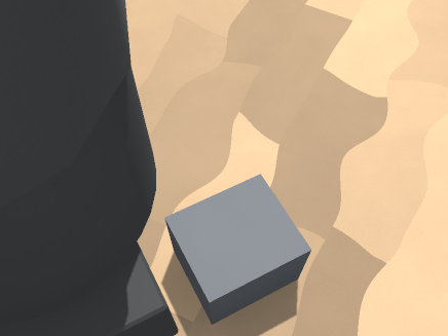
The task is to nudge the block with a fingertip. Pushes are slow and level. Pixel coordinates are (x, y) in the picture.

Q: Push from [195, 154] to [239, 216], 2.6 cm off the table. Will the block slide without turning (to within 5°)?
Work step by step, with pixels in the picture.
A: In the picture, it goes mostly down.
The center of mass is at [235, 250]. Projected to the push's height, it's at [236, 243].
The push's line passes right of the center of mass.
Pushing down, right of the center of mass, turns it clockwise.
Answer: No
